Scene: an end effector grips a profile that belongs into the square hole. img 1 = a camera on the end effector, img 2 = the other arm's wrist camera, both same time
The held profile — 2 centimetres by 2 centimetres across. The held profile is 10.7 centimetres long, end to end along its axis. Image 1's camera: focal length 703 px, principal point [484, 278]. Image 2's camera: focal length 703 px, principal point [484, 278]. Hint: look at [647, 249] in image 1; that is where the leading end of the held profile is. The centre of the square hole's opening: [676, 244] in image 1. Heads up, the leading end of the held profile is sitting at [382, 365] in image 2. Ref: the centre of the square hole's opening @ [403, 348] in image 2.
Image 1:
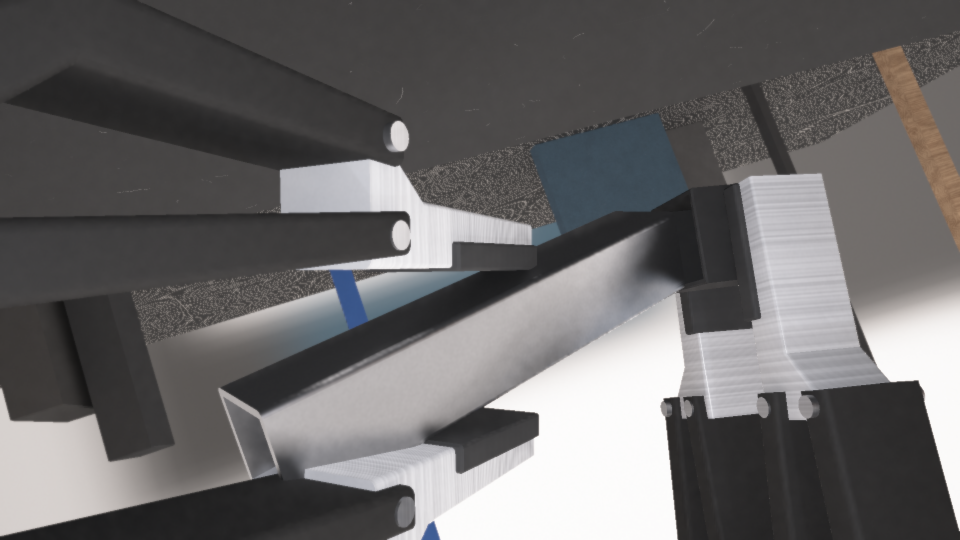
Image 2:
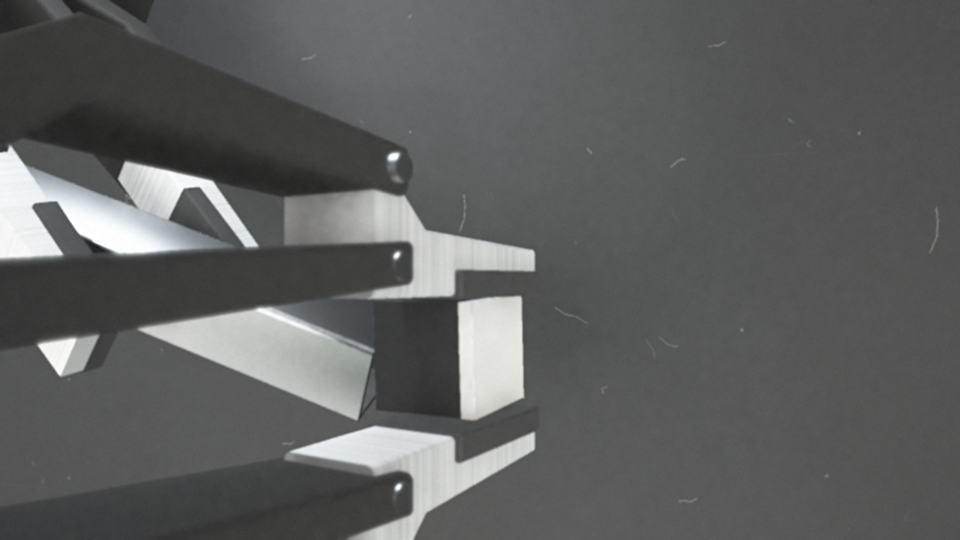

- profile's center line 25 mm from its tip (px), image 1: [581, 282]
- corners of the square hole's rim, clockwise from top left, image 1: [652, 213], [689, 194], [703, 278], [665, 289]
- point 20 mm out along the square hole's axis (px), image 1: [601, 252]
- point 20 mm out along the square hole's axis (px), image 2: [333, 344]
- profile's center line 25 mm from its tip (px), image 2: [285, 326]
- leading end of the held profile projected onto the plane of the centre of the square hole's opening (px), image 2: [404, 367]
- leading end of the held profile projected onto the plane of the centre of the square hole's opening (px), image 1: [669, 246]
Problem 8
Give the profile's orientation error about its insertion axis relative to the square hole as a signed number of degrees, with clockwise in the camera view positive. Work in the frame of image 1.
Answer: 18.8°
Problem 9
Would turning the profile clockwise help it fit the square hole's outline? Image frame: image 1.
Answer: No.
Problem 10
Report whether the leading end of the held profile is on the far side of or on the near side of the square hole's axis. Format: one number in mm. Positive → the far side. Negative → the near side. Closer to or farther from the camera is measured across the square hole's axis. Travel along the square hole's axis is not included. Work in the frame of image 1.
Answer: +4.2
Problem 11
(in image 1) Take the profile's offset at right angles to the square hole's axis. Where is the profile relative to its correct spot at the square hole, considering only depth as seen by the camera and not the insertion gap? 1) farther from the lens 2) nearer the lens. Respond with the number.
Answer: 1
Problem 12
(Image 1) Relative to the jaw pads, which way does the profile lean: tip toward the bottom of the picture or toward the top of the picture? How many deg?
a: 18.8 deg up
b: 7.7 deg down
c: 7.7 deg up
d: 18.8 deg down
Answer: a
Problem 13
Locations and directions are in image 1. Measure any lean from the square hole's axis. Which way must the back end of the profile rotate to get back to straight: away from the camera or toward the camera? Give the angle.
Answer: Away from the camera, 24.5°
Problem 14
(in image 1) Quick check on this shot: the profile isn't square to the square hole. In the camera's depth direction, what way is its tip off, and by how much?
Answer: Away from the camera, 24.5°
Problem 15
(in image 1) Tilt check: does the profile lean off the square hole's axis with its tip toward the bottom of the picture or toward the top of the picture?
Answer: up
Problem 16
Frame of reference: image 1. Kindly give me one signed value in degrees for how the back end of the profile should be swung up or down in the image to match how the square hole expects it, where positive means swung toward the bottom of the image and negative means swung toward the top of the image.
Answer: -14.4°
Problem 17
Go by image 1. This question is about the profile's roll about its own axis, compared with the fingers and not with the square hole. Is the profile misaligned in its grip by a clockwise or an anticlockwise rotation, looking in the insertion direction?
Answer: Clockwise
